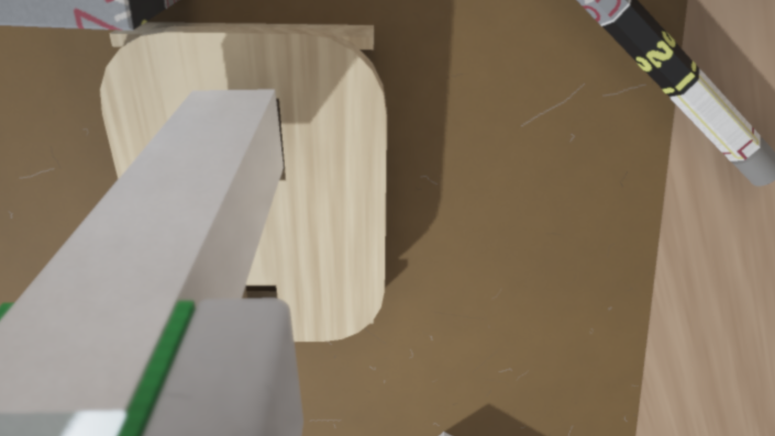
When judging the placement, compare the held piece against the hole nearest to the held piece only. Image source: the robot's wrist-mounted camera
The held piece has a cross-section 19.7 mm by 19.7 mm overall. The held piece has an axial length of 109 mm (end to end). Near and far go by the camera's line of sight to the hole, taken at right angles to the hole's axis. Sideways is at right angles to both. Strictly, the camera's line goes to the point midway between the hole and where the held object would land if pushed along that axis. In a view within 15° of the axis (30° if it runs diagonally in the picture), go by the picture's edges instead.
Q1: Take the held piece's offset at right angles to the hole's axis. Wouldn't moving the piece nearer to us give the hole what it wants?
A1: No

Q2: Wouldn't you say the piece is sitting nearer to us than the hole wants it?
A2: Yes

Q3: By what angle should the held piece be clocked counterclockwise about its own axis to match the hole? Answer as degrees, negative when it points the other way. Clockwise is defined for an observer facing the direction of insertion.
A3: -1
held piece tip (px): x=239, y=130
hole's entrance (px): x=240, y=140
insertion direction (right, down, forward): [-0.01, -0.57, 0.82]
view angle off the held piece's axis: 23°
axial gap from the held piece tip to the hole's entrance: 8.3 mm
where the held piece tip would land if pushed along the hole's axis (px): x=245, y=119
